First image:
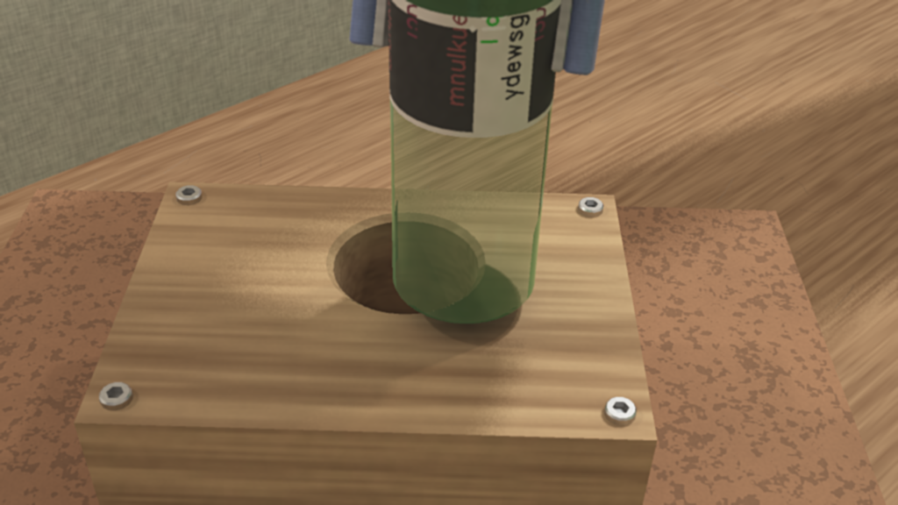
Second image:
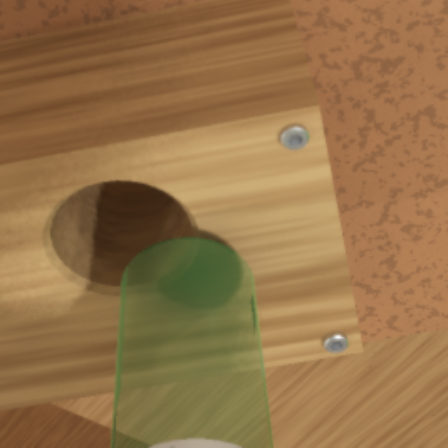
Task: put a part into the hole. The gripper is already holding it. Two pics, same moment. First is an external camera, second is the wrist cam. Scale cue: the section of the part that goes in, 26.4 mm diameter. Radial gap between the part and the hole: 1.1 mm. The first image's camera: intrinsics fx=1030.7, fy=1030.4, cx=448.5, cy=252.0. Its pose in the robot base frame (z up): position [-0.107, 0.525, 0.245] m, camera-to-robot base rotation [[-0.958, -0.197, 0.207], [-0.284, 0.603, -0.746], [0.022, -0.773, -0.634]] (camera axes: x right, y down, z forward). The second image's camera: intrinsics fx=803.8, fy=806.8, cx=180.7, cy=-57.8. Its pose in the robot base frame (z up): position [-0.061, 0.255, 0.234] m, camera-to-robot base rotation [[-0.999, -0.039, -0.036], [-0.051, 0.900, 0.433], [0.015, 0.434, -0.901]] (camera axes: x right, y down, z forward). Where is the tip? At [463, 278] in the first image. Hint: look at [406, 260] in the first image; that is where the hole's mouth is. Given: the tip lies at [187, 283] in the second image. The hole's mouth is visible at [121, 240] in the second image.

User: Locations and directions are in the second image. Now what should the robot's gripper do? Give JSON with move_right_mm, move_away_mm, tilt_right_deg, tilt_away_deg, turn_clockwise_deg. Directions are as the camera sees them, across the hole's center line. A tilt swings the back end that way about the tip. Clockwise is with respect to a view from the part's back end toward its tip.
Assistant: {"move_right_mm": -13.3, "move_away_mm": -6.9, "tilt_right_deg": 0, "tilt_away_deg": 0, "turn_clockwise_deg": 0}
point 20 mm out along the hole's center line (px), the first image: [405, 176]
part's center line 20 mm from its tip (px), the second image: [190, 375]
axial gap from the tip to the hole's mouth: 4.2 mm
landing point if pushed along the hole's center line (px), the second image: [187, 266]
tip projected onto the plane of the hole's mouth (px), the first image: [463, 295]
